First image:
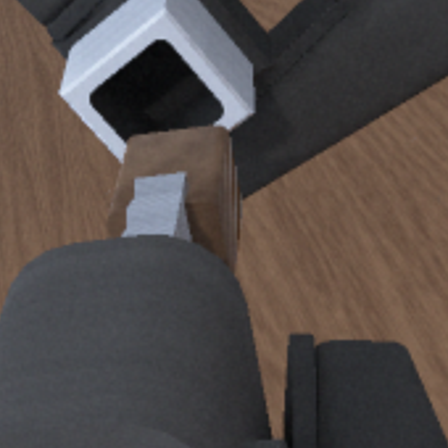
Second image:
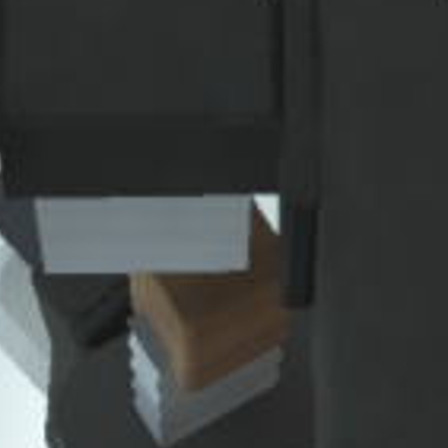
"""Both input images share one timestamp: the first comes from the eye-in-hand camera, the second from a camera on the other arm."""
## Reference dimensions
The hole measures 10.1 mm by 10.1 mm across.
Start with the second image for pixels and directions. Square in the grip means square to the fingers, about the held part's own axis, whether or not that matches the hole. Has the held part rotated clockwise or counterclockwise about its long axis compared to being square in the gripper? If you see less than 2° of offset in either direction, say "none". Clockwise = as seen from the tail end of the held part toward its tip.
counterclockwise
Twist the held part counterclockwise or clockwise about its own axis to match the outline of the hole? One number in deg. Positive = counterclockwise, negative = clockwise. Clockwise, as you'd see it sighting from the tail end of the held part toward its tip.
30
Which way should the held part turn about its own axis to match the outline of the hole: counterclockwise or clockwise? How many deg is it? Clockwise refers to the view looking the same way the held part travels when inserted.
30° counterclockwise
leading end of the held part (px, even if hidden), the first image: [185, 175]
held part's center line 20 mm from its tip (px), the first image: [166, 279]
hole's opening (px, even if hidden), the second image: [145, 185]
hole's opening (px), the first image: [156, 104]
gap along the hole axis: 9 mm
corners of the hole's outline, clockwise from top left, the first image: [83, 97], [162, 33], [229, 112], [151, 172]
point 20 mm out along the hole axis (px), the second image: [150, 302]
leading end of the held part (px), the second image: [210, 246]
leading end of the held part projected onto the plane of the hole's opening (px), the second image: [211, 187]
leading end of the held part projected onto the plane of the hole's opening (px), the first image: [188, 137]
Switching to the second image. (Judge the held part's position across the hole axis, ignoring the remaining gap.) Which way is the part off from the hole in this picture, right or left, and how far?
Right, 5 mm
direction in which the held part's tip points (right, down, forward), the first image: [0.06, -0.58, 0.82]
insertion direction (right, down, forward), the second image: [-0.01, -0.51, -0.86]
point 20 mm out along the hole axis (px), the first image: [147, 187]
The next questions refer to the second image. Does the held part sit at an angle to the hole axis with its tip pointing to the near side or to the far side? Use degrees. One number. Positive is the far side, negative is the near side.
-4
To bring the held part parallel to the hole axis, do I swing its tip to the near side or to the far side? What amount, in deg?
4° to the far side
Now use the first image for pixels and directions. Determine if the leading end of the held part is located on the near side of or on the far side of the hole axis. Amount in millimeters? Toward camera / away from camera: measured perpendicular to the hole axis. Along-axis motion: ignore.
3 mm to the far side
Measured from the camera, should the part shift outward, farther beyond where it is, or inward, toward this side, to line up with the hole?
Inward
